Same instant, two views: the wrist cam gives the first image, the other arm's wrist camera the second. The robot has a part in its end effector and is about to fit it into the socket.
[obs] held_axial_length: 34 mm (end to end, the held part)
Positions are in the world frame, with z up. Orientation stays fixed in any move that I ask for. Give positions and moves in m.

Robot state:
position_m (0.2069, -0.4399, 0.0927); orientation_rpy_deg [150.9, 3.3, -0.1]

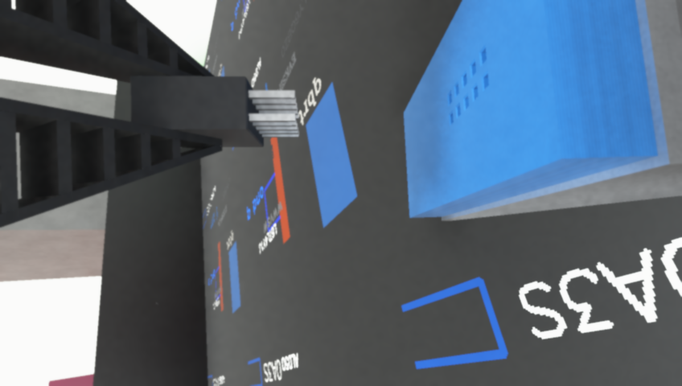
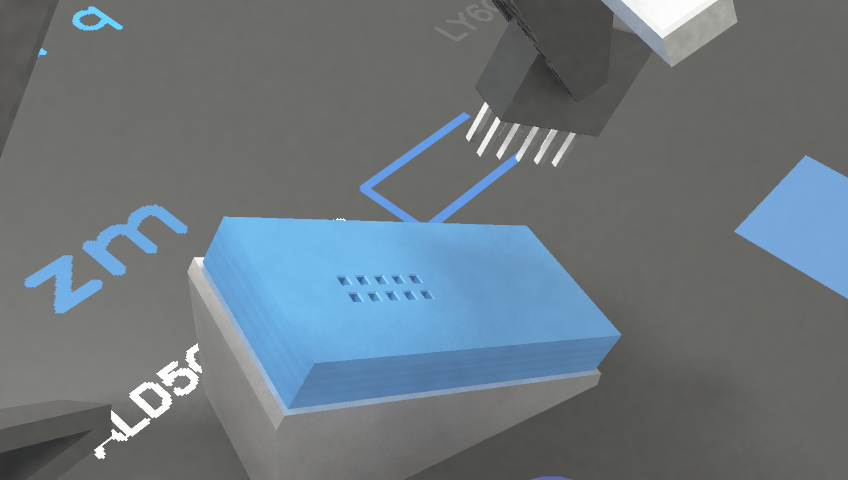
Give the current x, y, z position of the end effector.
(0.2069, -0.4399, 0.0927)

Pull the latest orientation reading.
[150.9, 3.3, -0.1]

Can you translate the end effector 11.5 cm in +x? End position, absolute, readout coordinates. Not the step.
(0.3219, -0.4399, 0.0927)
